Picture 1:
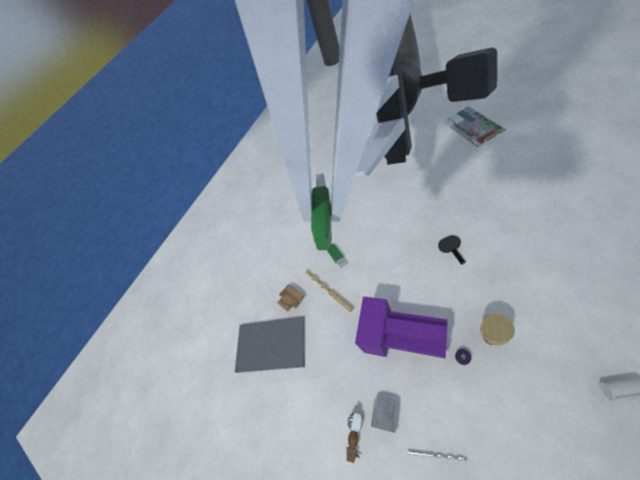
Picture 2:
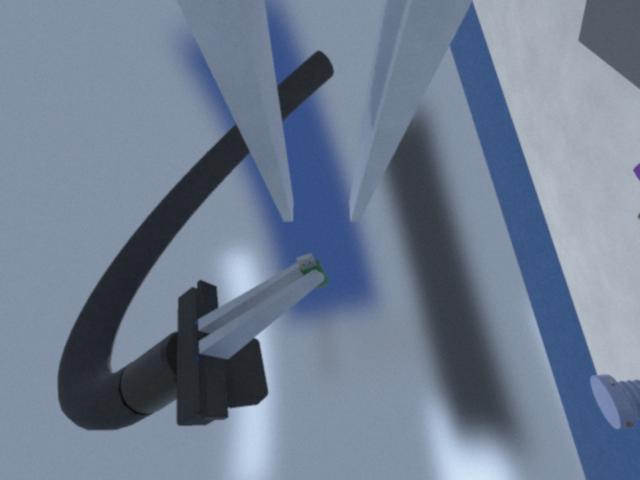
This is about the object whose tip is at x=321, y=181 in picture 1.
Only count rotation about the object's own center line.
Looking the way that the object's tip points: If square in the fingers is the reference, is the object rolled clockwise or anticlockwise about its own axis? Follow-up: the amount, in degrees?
7.4 degrees anticlockwise

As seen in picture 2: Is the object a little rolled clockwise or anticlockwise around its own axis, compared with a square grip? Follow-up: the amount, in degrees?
7.4 degrees clockwise
